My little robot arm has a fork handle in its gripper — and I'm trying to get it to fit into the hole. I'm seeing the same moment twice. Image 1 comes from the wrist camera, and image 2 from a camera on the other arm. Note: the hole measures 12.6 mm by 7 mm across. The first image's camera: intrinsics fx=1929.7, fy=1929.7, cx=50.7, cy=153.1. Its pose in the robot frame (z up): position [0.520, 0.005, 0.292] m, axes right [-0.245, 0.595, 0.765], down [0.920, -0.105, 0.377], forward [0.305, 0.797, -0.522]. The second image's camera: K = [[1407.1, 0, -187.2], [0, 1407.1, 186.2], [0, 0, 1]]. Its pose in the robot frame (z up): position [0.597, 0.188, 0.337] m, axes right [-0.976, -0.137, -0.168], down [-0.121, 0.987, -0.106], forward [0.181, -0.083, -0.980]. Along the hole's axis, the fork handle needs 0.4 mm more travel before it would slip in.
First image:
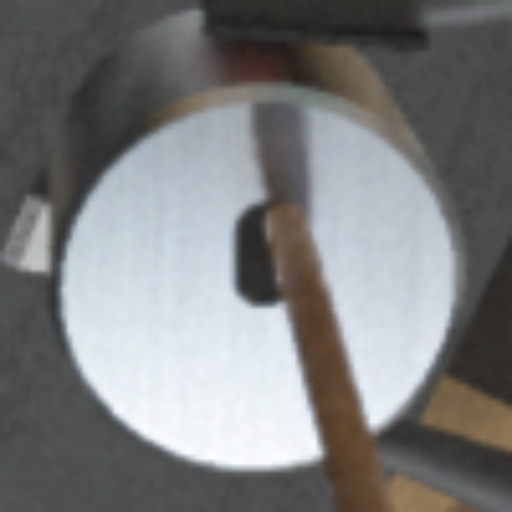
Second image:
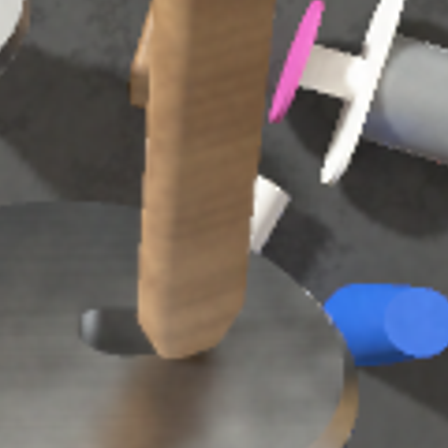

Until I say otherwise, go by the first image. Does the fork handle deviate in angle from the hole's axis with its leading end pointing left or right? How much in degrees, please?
right, 1°
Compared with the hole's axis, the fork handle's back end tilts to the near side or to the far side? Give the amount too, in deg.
far side, 5°
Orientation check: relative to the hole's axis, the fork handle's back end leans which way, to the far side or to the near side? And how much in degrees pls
far side, 5°
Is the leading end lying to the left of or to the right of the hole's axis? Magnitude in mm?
right, 3.4 mm
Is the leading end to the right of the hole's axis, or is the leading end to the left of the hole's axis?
right
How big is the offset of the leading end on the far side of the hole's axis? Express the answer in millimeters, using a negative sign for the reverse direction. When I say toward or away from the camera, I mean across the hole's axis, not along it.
-2.3
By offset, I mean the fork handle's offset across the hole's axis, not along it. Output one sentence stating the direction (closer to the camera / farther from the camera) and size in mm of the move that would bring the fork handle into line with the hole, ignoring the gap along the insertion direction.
Move it 2.3 mm farther from the camera.
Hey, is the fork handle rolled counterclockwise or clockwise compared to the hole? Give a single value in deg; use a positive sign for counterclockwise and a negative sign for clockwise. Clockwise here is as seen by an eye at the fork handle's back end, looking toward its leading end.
20
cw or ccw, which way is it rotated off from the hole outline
ccw
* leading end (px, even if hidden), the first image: (289,228)
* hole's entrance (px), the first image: (265,255)
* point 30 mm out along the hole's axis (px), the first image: (298,370)
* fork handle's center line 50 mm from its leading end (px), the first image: (357,482)
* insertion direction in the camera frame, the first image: [0.00, -0.31, 0.95]
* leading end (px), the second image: (187,343)
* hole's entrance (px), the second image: (145,331)
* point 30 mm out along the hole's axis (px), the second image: (194,38)
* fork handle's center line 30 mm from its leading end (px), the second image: (211,49)
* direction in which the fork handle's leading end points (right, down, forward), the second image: [0.08, 0.84, 0.54]
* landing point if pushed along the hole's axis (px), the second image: (187,347)
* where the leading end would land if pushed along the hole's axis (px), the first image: (288,227)
